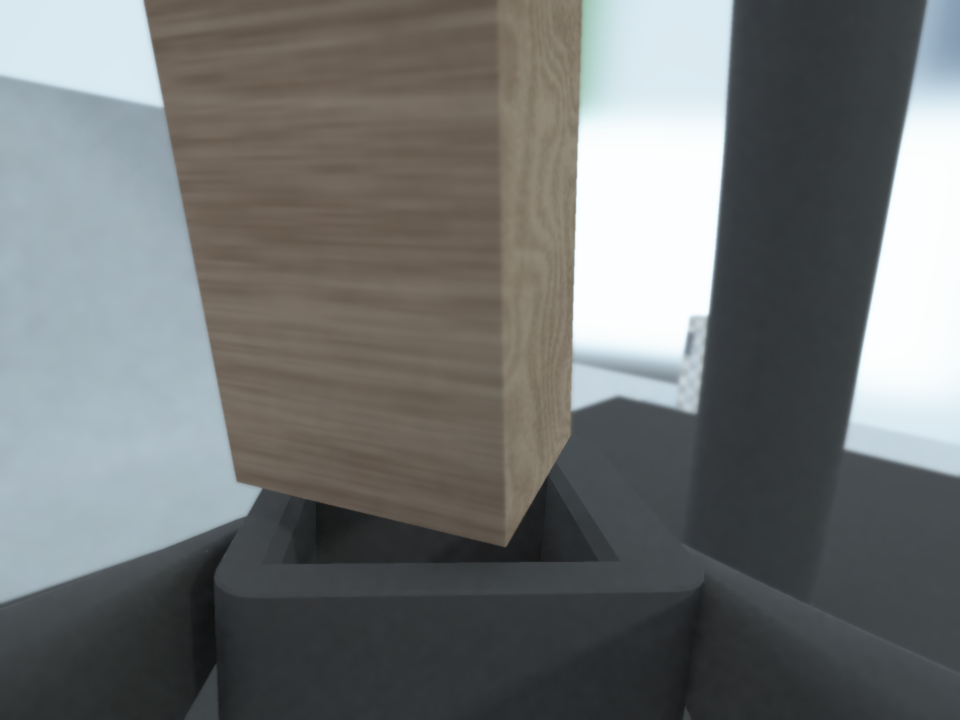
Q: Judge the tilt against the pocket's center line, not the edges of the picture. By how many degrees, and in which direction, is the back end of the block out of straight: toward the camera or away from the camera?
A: 8°, toward the camera
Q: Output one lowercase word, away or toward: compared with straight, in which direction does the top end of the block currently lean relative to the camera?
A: toward
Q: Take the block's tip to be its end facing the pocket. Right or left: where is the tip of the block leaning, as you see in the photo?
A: right
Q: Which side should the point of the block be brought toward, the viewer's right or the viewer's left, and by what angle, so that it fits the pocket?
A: The viewer's left, 6°
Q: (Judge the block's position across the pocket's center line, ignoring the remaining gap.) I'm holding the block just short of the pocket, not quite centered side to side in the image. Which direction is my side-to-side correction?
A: Rightward.
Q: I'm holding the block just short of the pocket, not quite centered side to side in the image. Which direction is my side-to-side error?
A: Leftward.
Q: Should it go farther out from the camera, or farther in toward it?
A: Farther out from the camera, 5.2 mm.
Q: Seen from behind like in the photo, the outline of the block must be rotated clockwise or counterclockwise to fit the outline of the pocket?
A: counterclockwise
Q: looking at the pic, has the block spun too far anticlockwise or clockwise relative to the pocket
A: clockwise
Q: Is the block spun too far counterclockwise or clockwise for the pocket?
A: Clockwise
